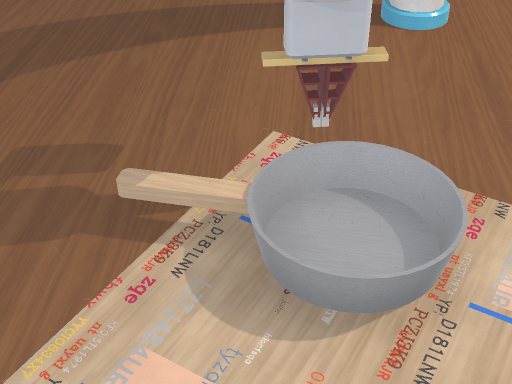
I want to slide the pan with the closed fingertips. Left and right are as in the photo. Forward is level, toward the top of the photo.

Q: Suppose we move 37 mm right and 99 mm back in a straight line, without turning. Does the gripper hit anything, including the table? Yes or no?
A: No
